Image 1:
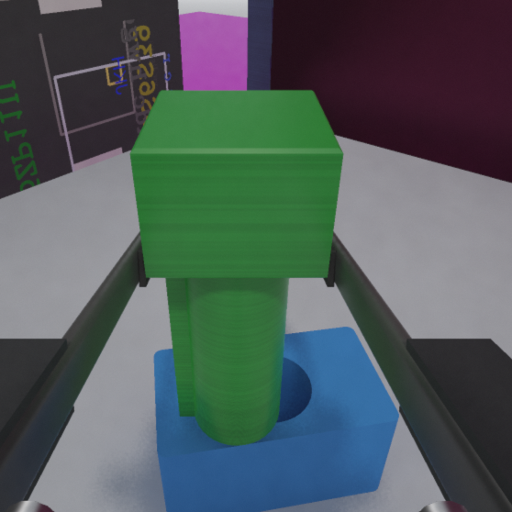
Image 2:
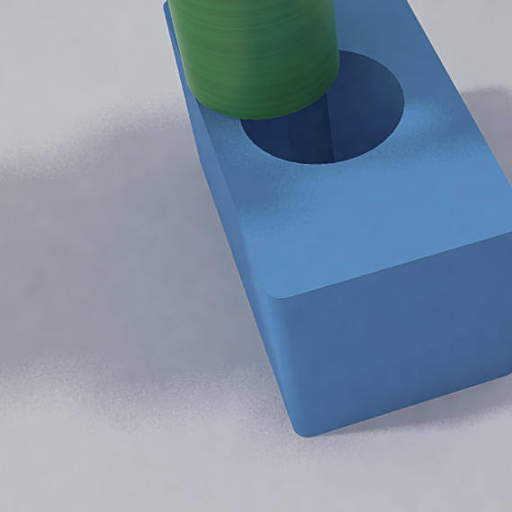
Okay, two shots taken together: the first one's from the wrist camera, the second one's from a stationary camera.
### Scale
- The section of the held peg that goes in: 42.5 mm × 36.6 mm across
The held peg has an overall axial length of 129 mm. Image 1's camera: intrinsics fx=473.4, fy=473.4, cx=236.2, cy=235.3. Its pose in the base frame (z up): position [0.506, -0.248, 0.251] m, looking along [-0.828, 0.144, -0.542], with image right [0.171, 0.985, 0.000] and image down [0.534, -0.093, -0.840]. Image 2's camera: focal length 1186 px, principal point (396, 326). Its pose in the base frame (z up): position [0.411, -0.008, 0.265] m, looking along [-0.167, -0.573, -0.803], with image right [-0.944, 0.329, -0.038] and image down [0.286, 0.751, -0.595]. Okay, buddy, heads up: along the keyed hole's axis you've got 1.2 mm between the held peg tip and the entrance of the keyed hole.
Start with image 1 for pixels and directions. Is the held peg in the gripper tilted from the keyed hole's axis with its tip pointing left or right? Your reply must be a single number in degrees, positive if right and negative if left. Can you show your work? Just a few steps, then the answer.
Tip at (236, 406)
50 mm back along its center line: (236, 320)
If it were straight, that would be at (236, 320)
The difference has a component of 0.0 px right
At about 2.67 px/mm, that's 0.0 / 2.67 = 0.0 mm
Its top leans asin(0.0 / 50) = 0° that way
So: 0
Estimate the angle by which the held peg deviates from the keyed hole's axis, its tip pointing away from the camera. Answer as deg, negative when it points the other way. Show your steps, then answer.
If it were straight, the held peg would be seen about 37° from end-on
It's seen about 37° from end-on
Its top leans 37 - 37 = 0°
So: 0
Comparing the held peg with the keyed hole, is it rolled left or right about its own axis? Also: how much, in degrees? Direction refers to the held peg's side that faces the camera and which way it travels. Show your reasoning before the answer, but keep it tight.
Across its tip, its midline runs from (187, 406) to (285, 406)
Matched to the keyed hole, that would run from (187, 414) to (284, 399)
So it's rolled about 10° left
So: 10° left
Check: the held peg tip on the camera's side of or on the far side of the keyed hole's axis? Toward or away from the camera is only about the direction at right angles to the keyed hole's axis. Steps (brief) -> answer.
Image 1: tip at (236, 406), keyed hole at (269, 386)
Image 2: tip at (262, 65), keyed hole at (321, 104)
Let g be the gap along the axis, d the offset away from image 1's camera, and s the offset to the right in image 1
s ≈ -14.3 mm
In image 1 it looks -9.7 mm out along the axis: 0.64 g + 0.77 d + 0.04 s = -9.7
In image 2 it looks -12.7 mm across the axis (right is positive): 1.0 d - 0.01 s = -12.7
Solving: g = 1.2 mm, d = -12.8 mm
So: Camera's side
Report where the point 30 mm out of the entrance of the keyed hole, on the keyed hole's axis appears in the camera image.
(272, 338)
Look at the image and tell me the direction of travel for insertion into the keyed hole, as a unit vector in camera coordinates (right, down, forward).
[0.00, 0.84, 0.54]
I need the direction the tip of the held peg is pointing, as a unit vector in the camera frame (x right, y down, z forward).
[0.00, 0.84, 0.54]
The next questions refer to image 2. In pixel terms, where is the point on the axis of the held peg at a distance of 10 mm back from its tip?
(257, 31)
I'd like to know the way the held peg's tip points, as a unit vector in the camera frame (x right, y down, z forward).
[0.04, 0.60, 0.80]
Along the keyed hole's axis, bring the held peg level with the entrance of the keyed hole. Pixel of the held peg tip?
(263, 68)
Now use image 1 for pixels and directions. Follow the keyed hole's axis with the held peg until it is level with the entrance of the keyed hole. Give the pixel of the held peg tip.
(236, 408)
